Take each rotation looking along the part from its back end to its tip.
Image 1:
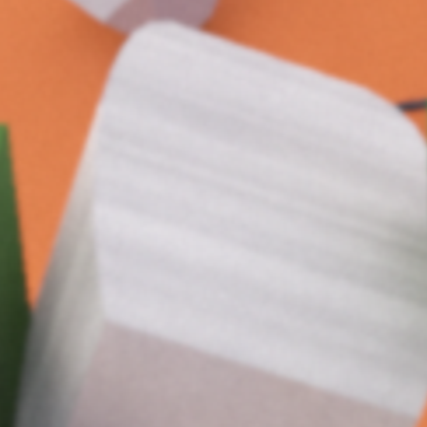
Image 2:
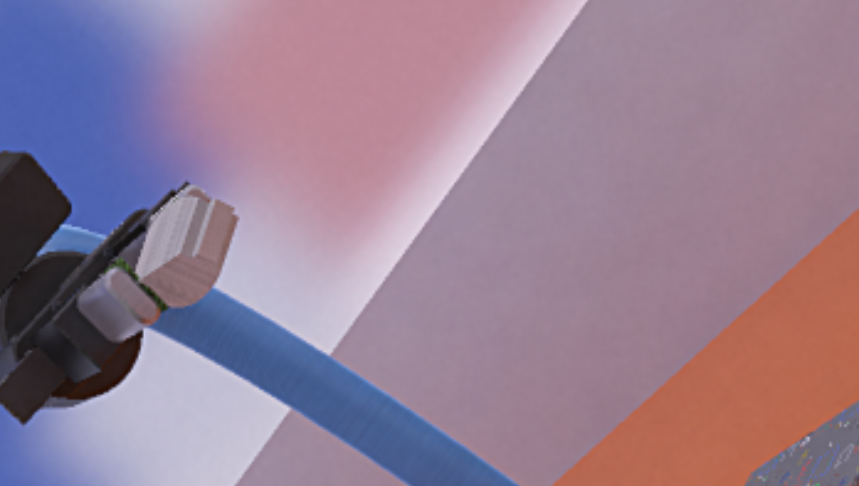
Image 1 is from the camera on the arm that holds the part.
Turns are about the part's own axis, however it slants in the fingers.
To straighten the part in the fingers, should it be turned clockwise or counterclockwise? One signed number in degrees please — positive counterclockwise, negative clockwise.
23
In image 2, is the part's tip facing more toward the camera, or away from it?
Toward
